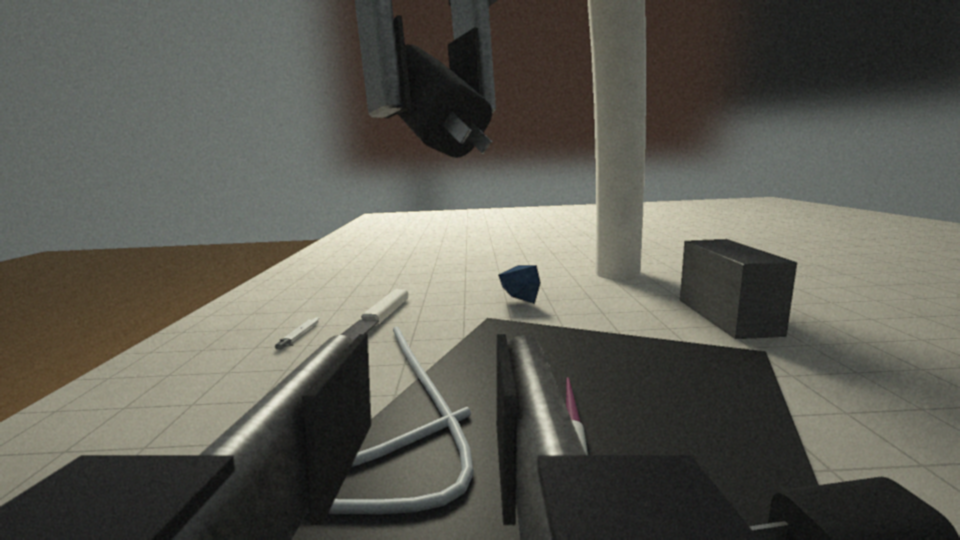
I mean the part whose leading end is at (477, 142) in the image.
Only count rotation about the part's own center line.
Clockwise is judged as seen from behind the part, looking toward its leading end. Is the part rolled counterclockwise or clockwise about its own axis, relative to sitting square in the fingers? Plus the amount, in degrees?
counterclockwise, 23°
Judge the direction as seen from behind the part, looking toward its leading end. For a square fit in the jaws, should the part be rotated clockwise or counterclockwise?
clockwise
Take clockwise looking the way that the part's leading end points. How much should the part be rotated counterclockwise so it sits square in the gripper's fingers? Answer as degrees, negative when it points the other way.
-23
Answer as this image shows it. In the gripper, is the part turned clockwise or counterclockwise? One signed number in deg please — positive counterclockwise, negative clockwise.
-23
